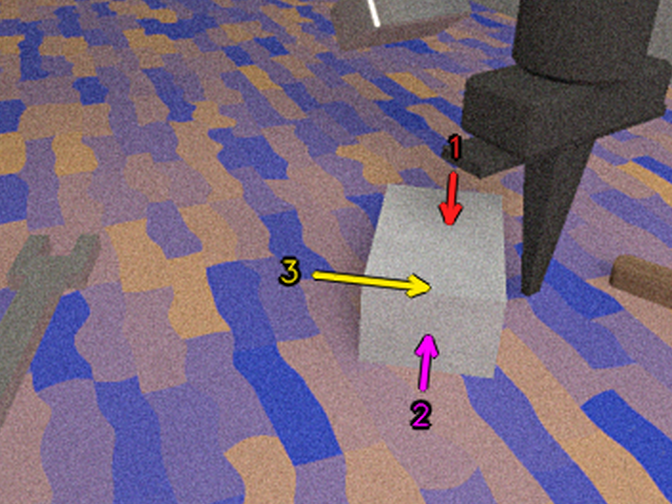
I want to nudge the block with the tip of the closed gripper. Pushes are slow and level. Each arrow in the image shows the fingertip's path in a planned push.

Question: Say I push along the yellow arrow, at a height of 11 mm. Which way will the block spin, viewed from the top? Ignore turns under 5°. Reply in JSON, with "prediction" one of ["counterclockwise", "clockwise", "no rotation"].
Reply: {"prediction": "no rotation"}
